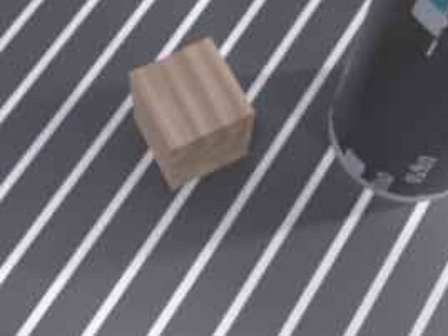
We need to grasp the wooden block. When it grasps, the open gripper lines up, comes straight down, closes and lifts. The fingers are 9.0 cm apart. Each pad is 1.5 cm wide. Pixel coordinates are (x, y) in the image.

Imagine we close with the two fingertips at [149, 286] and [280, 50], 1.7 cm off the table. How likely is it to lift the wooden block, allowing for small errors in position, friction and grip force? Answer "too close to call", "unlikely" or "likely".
unlikely
